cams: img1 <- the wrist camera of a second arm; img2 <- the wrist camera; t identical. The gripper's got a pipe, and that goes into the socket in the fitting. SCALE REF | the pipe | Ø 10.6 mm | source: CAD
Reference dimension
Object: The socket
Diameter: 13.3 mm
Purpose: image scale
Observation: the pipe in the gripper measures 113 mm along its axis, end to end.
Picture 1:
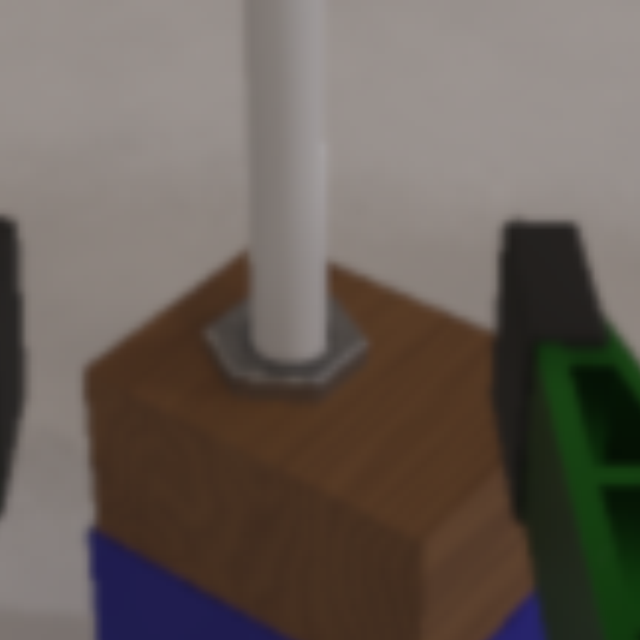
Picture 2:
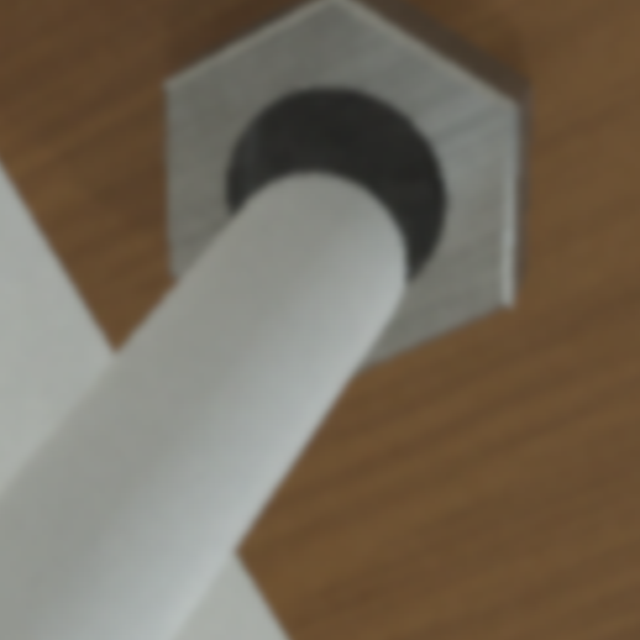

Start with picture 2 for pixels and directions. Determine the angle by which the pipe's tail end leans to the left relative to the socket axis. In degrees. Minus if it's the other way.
-1
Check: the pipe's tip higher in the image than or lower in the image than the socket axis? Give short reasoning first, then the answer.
Leading end at (315, 263), socket at (335, 197)
Gap along the axis ≈ 1.3 mm
Pushed straight in, it lands at (321, 254)
Its miss has a component of 59.1 px toward the bottom of the picture
Scale that way ≈ 16.03 px/mm
Offset = 59.1 / 16.03 = 3.7 mm
Final answer: Lower
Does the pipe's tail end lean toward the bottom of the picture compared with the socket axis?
No
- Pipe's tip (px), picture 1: (290, 342)
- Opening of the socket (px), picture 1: (285, 333)
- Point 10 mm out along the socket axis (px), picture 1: (284, 277)
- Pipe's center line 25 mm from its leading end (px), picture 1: (286, 185)
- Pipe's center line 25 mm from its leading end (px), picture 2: (196, 419)
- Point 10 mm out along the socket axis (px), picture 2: (286, 267)
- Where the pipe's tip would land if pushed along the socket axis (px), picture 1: (290, 349)
